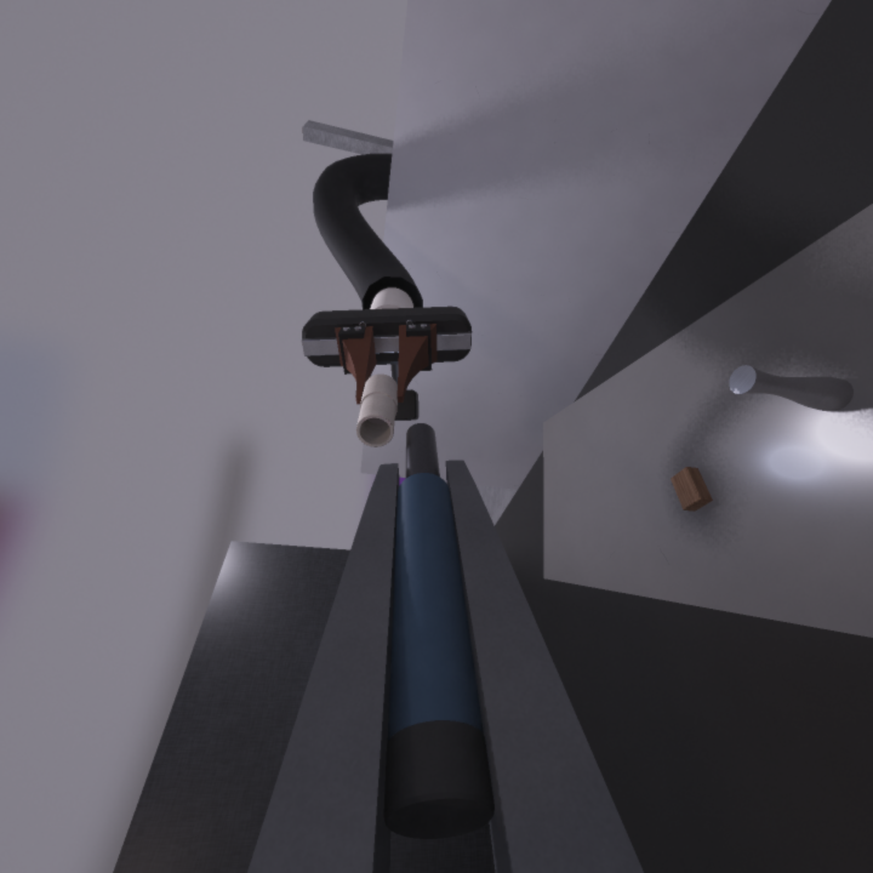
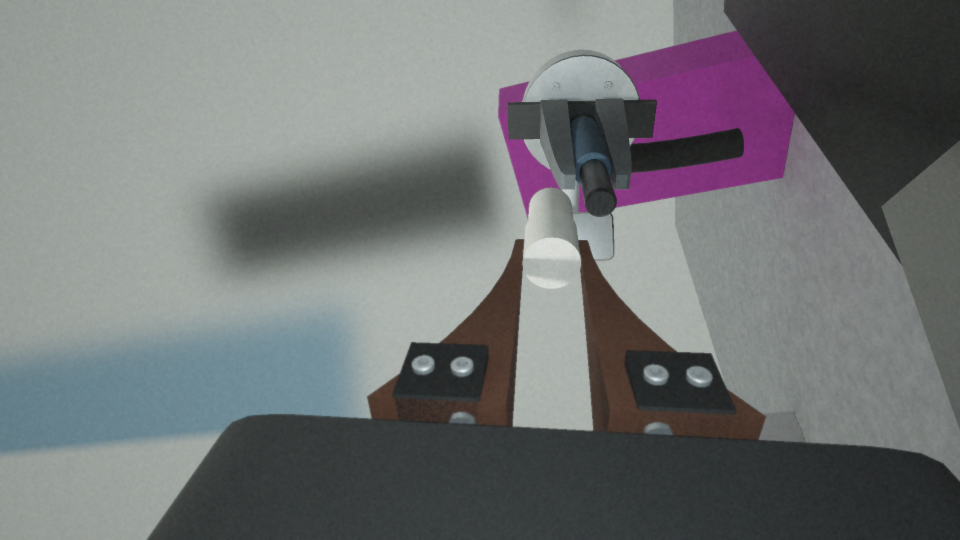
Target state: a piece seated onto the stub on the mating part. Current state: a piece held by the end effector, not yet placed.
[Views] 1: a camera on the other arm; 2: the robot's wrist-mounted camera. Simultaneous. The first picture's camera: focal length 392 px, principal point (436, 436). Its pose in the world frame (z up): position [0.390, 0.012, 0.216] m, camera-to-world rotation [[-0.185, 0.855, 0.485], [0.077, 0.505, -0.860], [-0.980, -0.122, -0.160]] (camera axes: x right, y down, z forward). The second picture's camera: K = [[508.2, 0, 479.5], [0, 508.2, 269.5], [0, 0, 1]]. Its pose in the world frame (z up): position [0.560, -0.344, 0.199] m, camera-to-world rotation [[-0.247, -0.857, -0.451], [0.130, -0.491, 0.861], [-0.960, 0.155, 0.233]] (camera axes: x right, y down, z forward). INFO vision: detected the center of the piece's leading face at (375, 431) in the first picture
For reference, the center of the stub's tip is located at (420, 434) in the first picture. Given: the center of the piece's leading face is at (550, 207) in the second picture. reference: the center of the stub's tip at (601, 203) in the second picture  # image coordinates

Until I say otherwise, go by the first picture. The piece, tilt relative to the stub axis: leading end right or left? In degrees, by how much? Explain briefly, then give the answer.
Leading end at (375, 431)
30 mm back along its center line: (379, 403)
If it were straight, that would be at (379, 403)
The difference has a component of 0.0 px left
At about 1.91 px/mm, that's 0.0 / 1.91 = 0.0 mm
Its tail end leans asin(0.0 / 30) = 0° that way
Answer: 0°
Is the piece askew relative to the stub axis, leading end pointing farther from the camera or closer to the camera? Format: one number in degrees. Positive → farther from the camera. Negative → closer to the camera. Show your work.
Leading end at (375, 431)
30 mm back along its center line: (379, 403)
If it were straight, that would be at (379, 403)
The difference has a component of 0.0 px closer to the camera
At about 1.71 px/mm, that's 0.0 / 1.71 = 0.0 mm
Its tail end leans asin(0.0 / 30) = 0° that way
Answer: 0
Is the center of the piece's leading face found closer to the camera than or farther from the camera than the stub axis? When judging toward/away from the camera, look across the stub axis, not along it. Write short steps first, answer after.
Leading end at (375, 431), stub at (420, 434)
Gap along the axis ≈ 5.8 mm
Pushed straight on, it lands at (374, 437)
Its miss has a component of 5.8 px farther from the camera
Scale that way ≈ 1.92 px/mm
Offset = 5.8 / 1.92 = 3.0 mm
Answer: farther
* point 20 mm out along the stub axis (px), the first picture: (419, 414)
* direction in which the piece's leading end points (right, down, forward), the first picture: [0.06, 0.50, -0.86]
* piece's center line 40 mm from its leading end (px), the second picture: (551, 252)
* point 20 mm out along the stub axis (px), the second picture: (606, 223)
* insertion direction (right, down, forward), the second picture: [0.11, -0.49, 0.87]
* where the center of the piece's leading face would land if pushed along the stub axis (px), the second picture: (550, 202)
